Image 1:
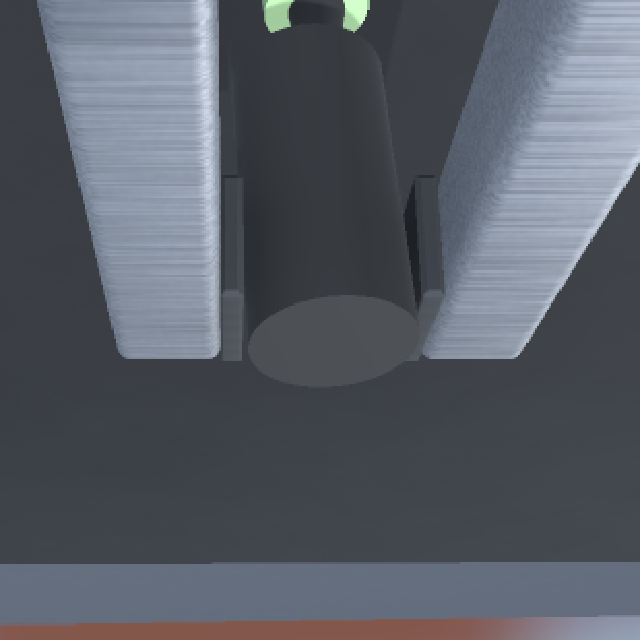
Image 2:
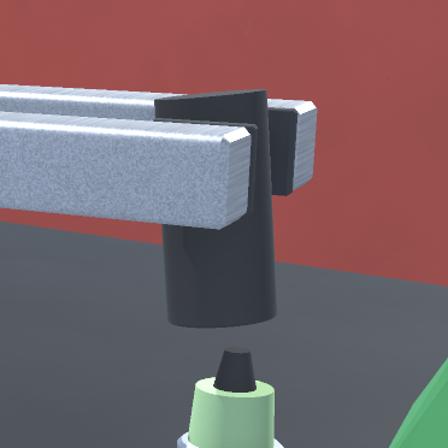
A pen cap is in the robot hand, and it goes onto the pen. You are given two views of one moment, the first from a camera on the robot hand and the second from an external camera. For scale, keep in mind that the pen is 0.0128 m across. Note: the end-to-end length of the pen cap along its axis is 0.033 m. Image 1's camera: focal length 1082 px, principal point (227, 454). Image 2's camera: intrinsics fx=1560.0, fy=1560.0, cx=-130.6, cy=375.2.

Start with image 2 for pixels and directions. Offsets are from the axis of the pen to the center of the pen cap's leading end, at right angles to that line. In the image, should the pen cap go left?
No
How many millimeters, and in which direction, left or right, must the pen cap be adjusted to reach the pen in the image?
2.6 mm, right
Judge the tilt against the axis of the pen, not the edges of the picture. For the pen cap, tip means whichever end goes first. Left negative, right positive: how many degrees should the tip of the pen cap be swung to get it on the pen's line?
-7°
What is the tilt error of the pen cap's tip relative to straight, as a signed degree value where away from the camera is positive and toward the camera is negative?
-2°
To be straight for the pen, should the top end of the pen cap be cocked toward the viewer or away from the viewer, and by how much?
Toward the viewer, 2°
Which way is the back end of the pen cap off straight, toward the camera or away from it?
Away from the camera, by 2°.
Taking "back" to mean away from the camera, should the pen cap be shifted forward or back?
back
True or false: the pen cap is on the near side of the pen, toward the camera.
True
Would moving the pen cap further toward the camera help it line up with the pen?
No
